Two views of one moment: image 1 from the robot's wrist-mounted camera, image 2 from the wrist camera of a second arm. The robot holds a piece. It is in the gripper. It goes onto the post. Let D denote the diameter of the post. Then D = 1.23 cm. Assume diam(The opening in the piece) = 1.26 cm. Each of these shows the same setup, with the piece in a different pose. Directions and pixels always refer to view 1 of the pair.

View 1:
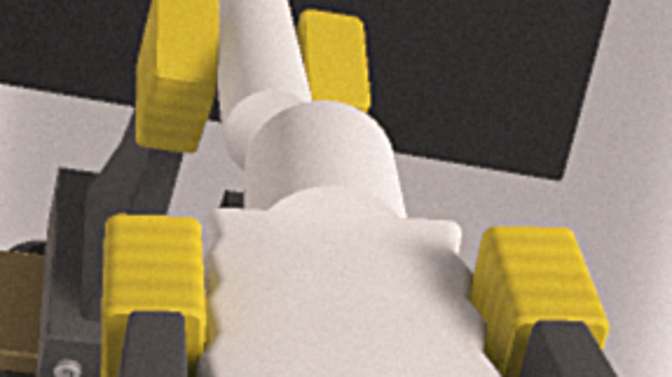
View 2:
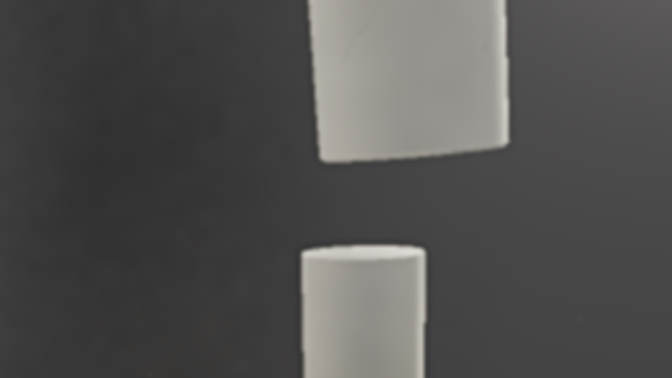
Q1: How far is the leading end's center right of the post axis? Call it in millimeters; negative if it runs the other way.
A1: 5.0
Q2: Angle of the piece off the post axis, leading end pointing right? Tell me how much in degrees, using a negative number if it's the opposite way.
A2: 3
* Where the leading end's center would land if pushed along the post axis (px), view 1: (311, 137)

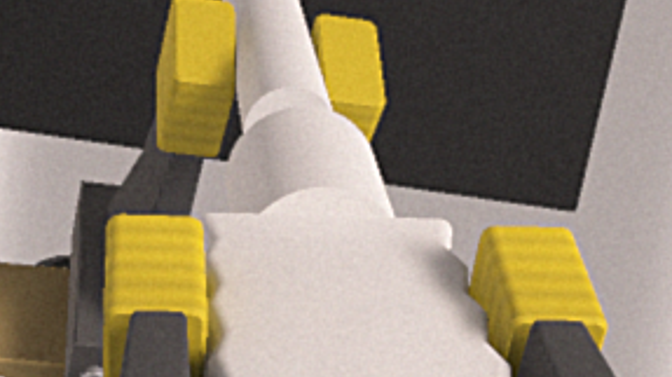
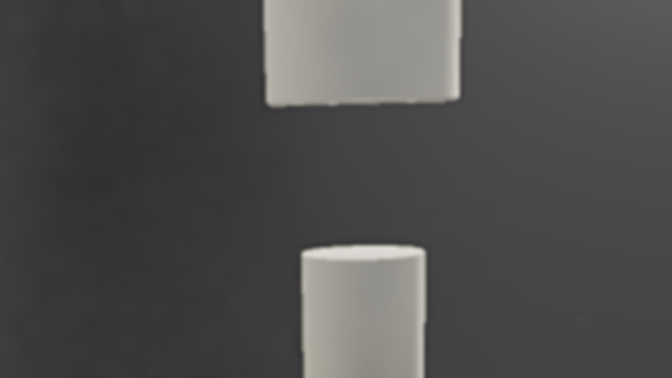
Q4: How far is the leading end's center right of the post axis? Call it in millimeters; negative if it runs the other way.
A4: 0.0
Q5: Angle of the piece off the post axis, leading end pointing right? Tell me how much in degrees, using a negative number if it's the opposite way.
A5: 0
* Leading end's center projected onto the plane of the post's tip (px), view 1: (289, 130)

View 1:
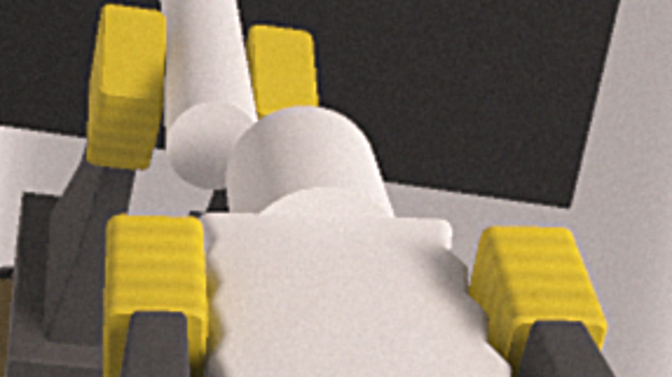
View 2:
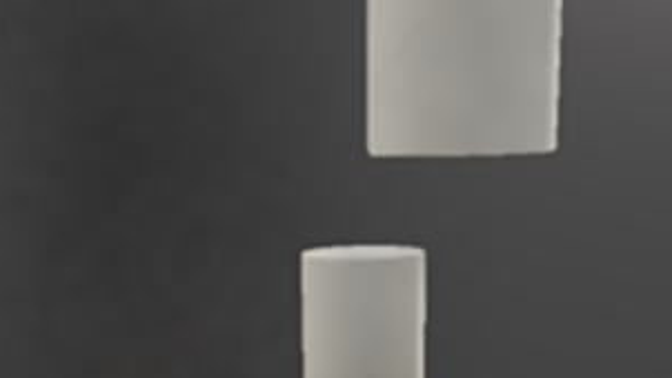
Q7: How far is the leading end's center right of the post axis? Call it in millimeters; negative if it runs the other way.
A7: 10.3
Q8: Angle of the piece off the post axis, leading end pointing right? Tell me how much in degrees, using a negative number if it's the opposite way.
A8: 0
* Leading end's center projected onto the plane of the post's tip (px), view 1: (293, 145)

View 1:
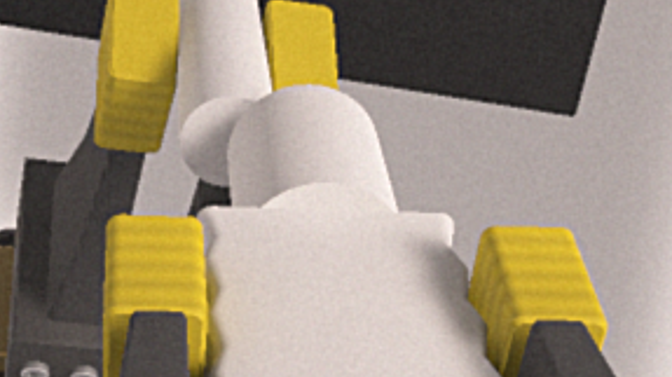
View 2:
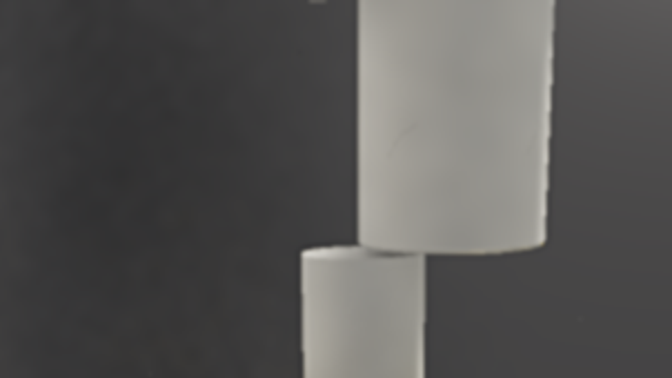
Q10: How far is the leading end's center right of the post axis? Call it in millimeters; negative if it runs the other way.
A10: 8.7
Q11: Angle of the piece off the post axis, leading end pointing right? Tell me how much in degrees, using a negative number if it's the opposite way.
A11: 0
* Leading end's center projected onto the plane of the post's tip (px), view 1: (302, 150)

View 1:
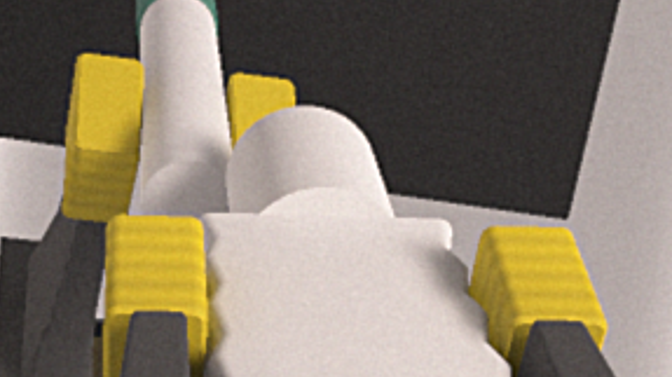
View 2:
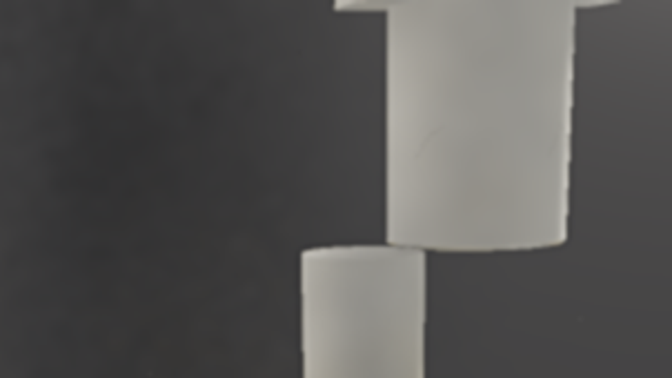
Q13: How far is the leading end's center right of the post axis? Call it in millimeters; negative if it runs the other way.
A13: 14.3
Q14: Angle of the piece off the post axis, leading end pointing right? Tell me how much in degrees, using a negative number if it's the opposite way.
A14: 0
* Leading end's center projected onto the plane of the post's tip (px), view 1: (300, 175)

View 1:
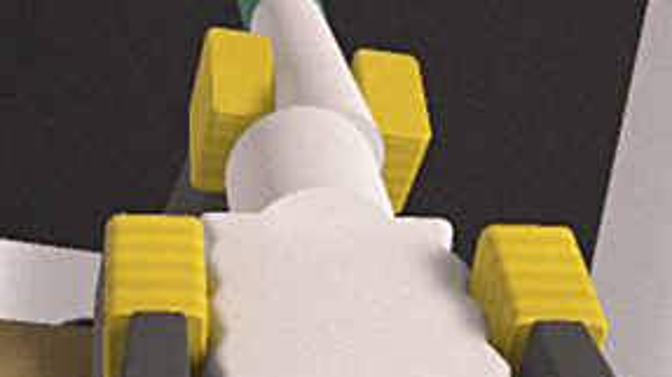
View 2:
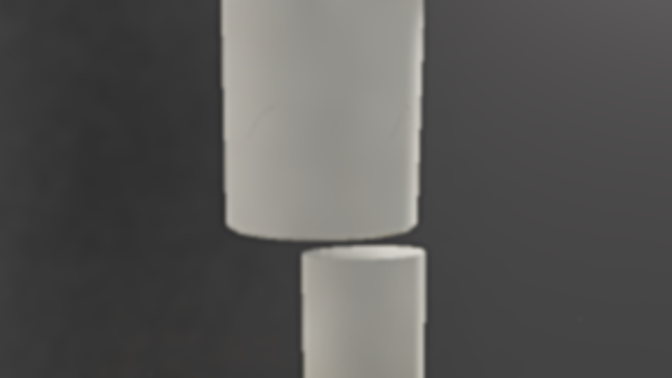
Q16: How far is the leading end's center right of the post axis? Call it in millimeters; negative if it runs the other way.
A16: -5.0
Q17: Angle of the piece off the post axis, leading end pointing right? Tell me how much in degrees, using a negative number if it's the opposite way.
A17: 2
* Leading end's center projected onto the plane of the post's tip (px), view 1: (297, 167)
